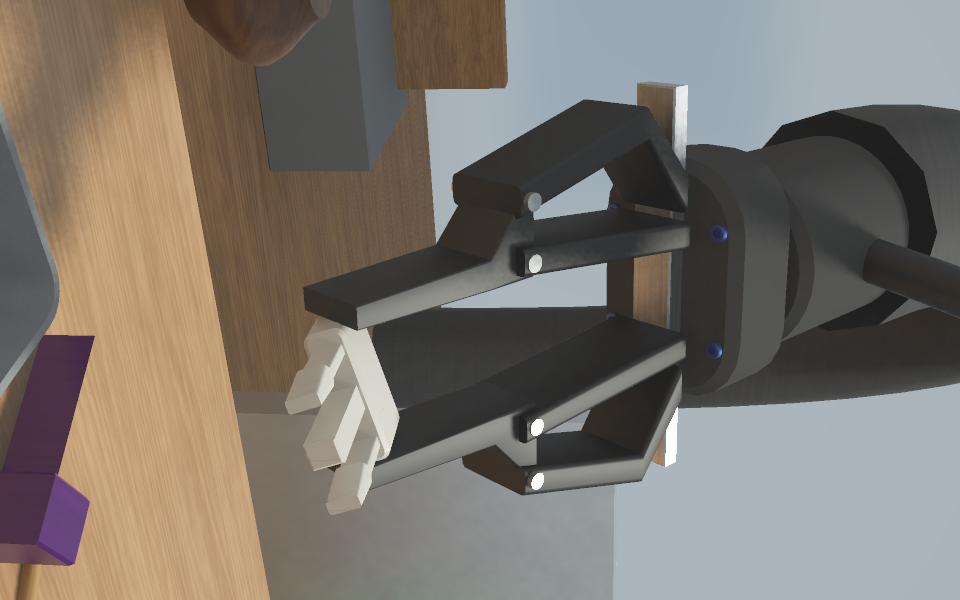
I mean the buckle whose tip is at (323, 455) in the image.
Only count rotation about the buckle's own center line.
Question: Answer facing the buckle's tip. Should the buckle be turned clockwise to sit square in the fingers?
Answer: yes
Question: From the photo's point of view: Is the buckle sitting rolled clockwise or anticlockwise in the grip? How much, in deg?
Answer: 17° anticlockwise
